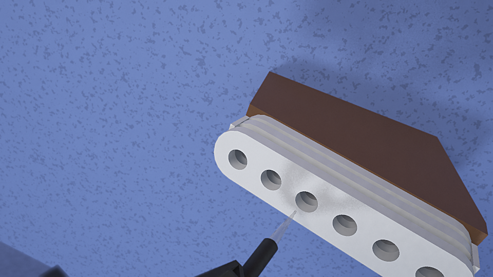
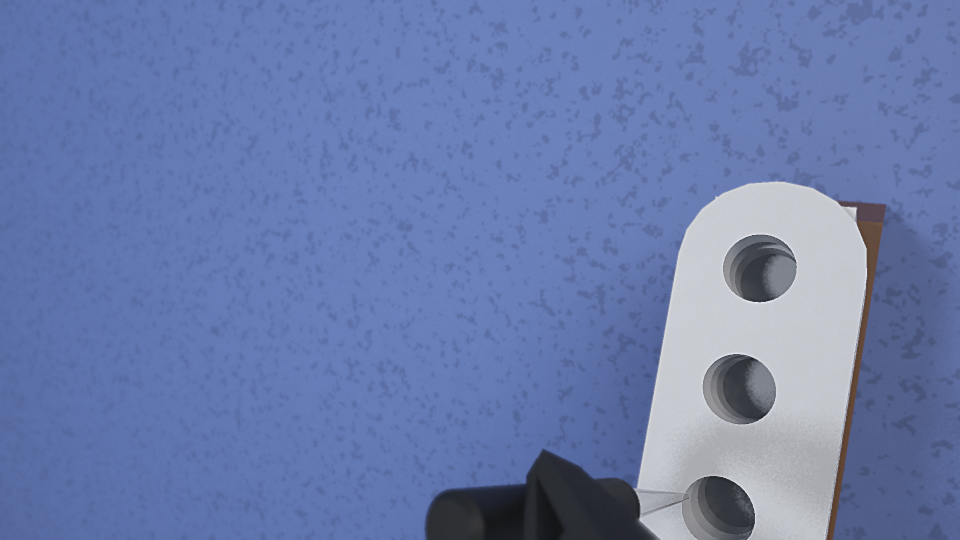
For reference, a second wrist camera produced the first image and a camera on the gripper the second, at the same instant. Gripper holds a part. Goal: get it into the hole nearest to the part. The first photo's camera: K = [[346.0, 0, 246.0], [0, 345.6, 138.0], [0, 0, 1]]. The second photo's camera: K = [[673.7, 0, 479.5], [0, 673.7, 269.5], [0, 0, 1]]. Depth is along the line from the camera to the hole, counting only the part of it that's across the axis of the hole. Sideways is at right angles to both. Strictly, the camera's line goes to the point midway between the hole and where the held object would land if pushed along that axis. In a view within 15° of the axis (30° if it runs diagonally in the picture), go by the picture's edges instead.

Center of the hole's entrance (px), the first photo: (306, 202)
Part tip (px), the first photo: (295, 211)
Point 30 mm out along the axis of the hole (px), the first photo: (285, 231)
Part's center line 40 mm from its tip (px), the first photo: (256, 263)
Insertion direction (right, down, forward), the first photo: [0.48, -0.32, 0.82]
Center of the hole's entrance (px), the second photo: (717, 512)
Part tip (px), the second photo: (686, 496)
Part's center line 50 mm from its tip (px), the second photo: (528, 518)
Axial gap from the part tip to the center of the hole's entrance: 5.6 mm
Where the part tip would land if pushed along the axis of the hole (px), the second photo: (692, 492)
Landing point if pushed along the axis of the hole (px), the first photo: (299, 206)
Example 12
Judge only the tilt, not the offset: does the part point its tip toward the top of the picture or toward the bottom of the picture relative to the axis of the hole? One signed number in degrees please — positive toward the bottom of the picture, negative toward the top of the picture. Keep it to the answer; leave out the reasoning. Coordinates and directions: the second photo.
4
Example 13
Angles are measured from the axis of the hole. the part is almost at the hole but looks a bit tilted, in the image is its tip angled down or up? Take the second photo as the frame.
its tip is angled down.
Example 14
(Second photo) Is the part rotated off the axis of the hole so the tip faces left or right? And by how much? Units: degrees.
Right, 10°
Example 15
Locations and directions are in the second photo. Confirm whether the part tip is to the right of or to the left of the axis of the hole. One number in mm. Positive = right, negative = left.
-4.3
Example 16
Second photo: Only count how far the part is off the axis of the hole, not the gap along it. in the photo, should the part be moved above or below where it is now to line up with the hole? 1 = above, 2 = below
2
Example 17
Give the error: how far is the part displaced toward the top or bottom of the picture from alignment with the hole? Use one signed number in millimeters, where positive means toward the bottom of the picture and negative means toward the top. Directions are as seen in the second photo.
-3.3 mm
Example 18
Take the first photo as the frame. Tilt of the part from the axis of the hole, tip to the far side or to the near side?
Near side
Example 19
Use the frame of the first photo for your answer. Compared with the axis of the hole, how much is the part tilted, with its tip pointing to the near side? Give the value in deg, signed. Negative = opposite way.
10
